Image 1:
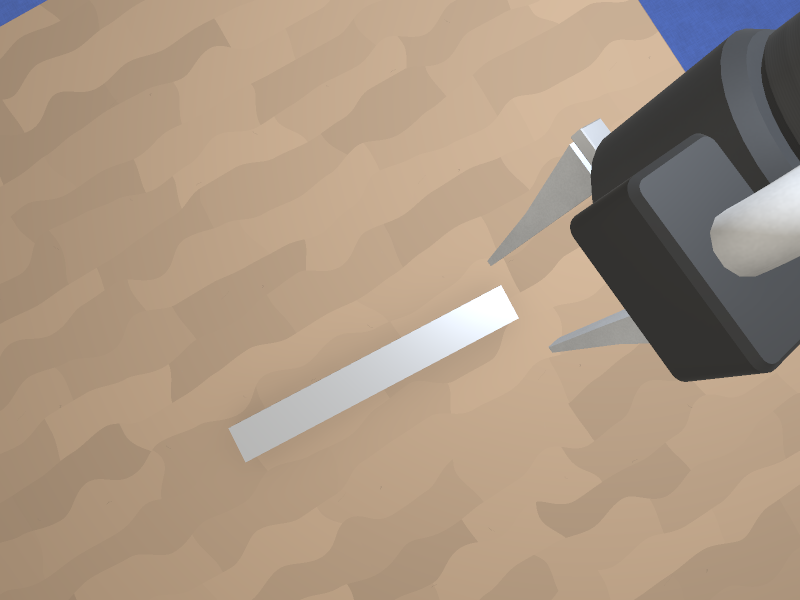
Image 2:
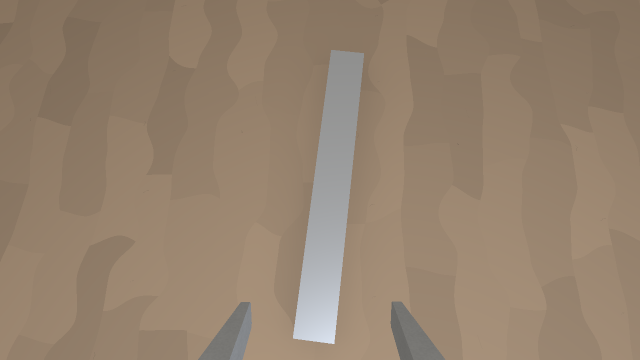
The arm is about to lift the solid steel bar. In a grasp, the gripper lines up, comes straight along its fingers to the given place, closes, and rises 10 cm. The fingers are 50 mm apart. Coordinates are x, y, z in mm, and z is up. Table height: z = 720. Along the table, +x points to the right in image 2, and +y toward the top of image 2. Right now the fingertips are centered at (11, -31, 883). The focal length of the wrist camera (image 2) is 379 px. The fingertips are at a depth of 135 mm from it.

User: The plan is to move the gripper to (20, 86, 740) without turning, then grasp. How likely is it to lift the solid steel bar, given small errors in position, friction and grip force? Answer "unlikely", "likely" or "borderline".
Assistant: unlikely
